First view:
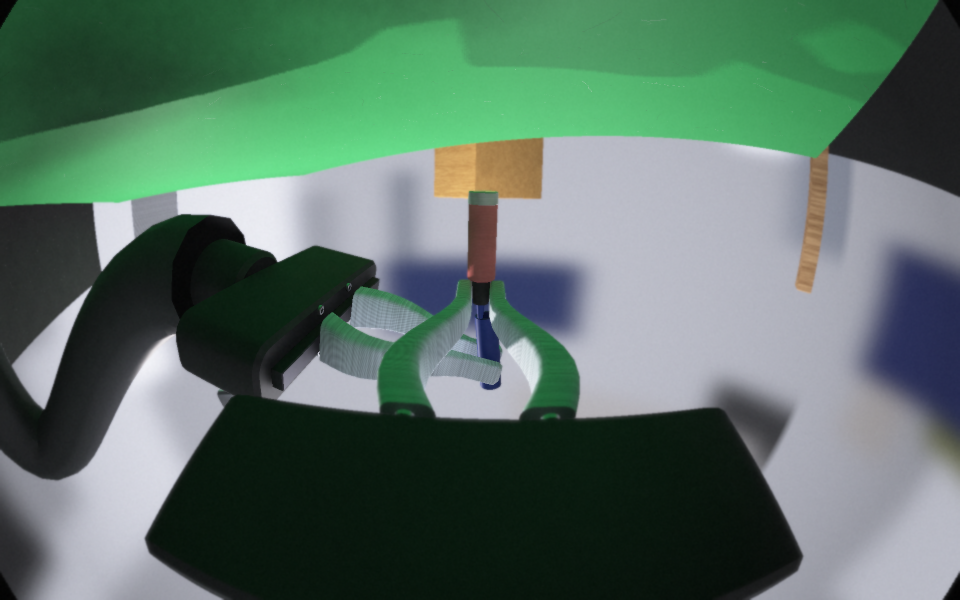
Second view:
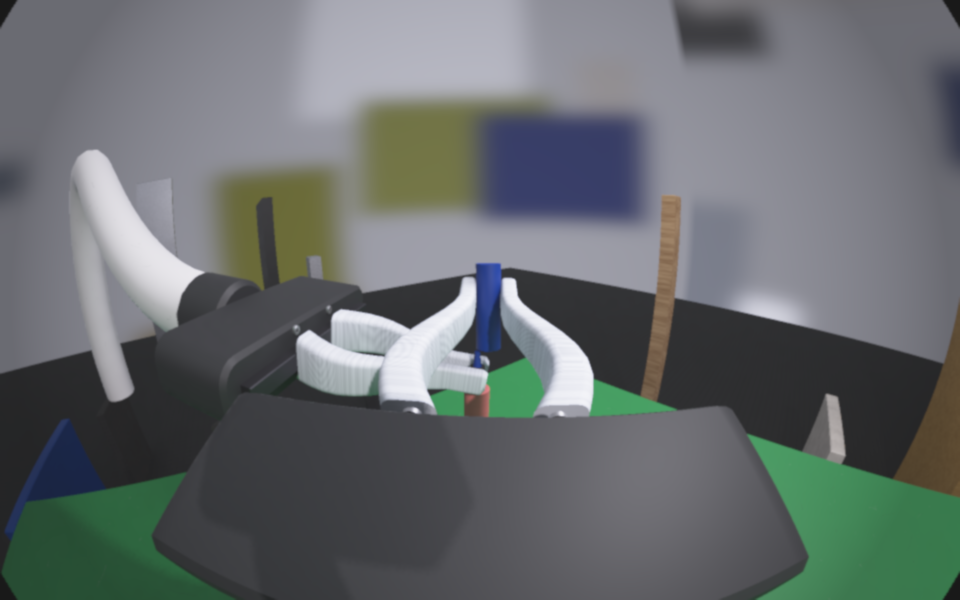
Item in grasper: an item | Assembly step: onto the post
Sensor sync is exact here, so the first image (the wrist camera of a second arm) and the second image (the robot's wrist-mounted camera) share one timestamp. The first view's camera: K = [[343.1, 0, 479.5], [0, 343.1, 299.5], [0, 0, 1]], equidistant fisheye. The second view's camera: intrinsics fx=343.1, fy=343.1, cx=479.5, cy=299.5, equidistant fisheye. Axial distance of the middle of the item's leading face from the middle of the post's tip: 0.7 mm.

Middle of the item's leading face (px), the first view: [486, 315]
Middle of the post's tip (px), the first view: [480, 317]
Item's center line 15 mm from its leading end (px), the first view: [488, 342]
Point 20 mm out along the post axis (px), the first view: [479, 354]
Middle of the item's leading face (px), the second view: [488, 348]
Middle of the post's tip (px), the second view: [477, 351]
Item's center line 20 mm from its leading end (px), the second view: [488, 307]
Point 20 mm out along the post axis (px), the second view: [478, 310]
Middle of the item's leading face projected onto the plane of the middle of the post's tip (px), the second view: [488, 349]
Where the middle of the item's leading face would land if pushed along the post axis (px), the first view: [486, 313]

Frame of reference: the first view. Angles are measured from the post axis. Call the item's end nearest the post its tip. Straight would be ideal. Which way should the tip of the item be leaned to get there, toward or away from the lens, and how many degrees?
Toward the lens, 2°

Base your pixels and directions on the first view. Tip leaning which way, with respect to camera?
Away from the camera.

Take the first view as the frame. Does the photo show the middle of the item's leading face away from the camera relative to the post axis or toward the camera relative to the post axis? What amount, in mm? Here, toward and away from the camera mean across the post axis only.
5.0 mm away

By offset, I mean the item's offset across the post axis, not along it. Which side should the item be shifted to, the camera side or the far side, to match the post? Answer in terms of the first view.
The camera side, 5.0 mm.

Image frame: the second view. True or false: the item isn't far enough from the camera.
False

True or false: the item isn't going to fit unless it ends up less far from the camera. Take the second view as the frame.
True
